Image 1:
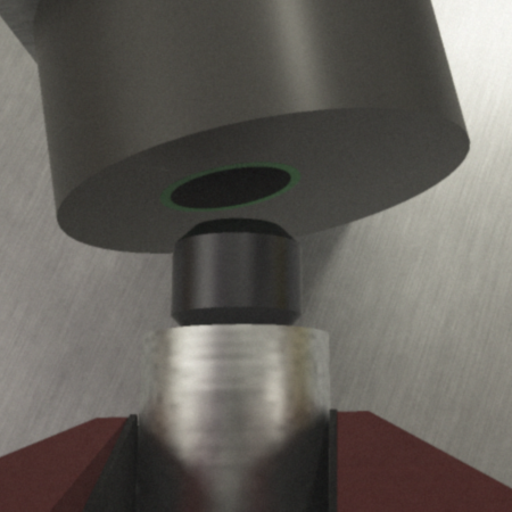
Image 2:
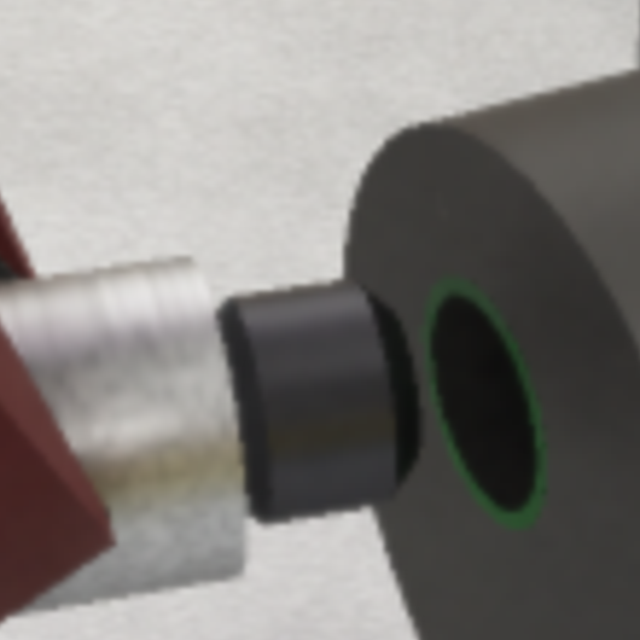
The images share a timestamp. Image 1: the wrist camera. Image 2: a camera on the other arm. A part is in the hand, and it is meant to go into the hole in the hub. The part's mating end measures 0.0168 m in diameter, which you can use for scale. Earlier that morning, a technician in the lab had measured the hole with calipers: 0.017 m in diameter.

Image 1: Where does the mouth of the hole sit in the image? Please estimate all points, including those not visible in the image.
(231, 188)
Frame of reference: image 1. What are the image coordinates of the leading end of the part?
(238, 229)
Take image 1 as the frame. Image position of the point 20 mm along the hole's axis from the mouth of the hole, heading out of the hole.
(257, 329)
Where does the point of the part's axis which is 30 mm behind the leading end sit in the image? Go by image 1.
(235, 468)
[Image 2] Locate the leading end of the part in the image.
(399, 386)
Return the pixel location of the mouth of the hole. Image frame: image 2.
(483, 403)
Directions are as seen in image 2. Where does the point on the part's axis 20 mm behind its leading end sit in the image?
(128, 430)
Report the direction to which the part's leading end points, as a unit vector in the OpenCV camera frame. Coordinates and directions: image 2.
[0.95, -0.16, 0.27]
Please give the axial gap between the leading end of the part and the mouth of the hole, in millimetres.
7 mm
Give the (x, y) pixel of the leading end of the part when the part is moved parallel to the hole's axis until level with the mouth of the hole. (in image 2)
(484, 361)
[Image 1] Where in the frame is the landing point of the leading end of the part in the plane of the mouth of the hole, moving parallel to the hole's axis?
(228, 180)
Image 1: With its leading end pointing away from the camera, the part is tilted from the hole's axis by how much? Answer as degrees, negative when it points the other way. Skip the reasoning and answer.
0
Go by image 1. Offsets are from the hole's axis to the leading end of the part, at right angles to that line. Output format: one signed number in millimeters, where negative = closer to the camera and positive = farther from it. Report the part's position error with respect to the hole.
-4
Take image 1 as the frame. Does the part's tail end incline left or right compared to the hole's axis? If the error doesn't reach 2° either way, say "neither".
left
